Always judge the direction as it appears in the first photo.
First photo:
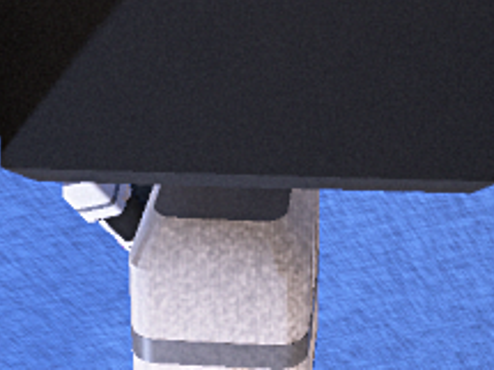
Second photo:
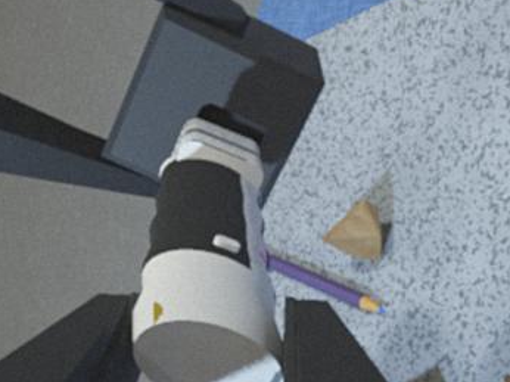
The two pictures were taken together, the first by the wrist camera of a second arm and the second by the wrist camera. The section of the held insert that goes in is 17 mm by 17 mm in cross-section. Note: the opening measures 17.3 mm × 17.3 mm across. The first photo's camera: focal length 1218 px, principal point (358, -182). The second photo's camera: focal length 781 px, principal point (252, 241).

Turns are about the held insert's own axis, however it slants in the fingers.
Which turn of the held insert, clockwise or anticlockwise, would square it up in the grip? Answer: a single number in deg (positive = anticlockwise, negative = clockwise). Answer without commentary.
-23
